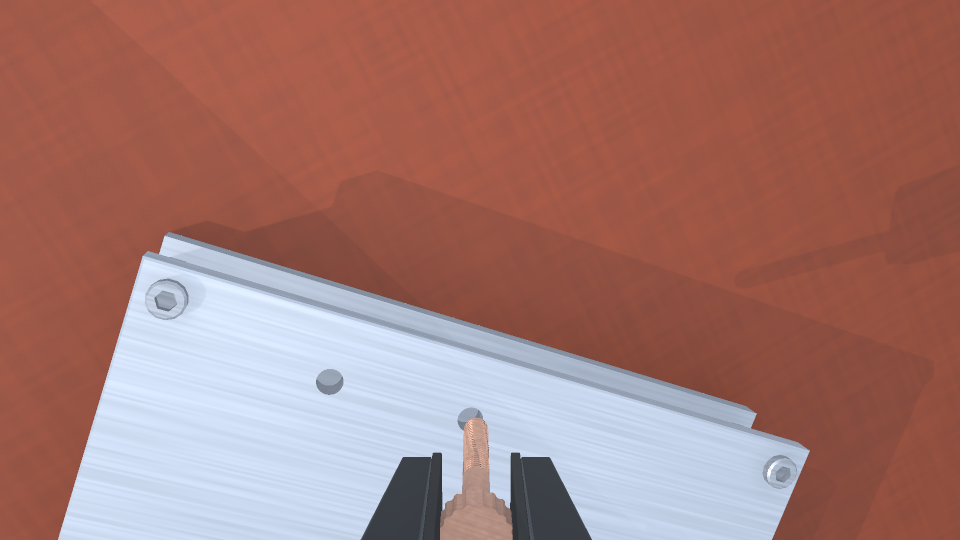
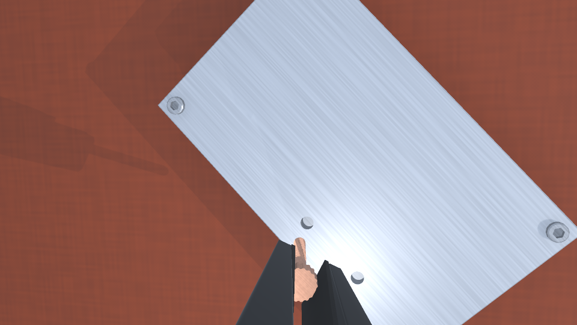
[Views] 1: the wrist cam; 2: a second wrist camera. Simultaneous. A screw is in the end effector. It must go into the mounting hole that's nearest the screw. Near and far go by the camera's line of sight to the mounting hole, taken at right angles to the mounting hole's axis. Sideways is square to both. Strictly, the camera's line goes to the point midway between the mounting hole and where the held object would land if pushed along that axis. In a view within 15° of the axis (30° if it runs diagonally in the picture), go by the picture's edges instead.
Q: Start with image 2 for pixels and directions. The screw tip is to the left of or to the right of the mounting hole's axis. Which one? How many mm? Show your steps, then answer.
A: Leading end at [299, 242], mounting hole at [307, 222]
Gap along the axis ≈ 12.4 mm
Pushed straight in, it lands at [306, 233]
Its miss has a component of 0.9 px to the left
Scale that way ≈ 2.77 px/mm
Offset = 0.9 / 2.77 = 0.3 mm
So: left, 0.3 mm

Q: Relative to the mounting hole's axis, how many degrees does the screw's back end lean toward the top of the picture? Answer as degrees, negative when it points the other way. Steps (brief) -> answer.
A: Leading end at [299, 242]
30 mm back along its center line: [299, 279]
If it were straight, that would be at [279, 272]
The difference has a component of 6.9 px toward the bottom of the picture
At about 3.57 px/mm, that's 6.9 / 3.57 = 1.9 mm
Its back end leans asin(1.9 / 30) = 4° that way, so its leading end points toward the top of the picture
So: -4

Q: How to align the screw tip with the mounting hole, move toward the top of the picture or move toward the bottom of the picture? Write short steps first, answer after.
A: Leading end at [299, 242], mounting hole at [307, 222]
Gap along the axis ≈ 12.4 mm
Pushed straight in, it lands at [306, 233]
Its miss has a component of 10.6 px toward the bottom of the picture
Scale that way ≈ 2.75 px/mm
Offset = 10.6 / 2.75 = 3.9 mm
So: up

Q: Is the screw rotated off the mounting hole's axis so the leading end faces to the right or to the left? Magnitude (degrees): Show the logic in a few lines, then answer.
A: Leading end at [299, 242]
30 mm back along its center line: [299, 279]
If it were straight, that would be at [279, 272]
The difference has a component of 20.2 px to the right
At about 3.61 px/mm, that's 20.2 / 3.61 = 5.6 mm
Its back end leans asin(5.6 / 30) = 11° that way, so its leading end points to the left
So: left, 11°
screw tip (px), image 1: [476, 428]
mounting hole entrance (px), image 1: [470, 419]
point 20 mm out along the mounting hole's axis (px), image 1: [494, 467]
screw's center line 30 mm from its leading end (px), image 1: [476, 525]
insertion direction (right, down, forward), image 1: [-0.20, -0.20, 0.96]
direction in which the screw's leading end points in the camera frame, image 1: [0.00, -0.23, 0.97]
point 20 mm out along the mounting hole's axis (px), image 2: [296, 237]
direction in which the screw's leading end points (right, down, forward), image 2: [0.03, -0.18, 0.98]
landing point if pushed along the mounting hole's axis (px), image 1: [462, 401]

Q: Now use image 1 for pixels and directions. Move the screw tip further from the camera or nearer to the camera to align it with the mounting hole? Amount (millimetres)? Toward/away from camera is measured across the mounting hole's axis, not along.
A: further, 3.9 mm

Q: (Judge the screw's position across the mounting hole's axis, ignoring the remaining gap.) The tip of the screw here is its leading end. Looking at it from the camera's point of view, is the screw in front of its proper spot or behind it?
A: front
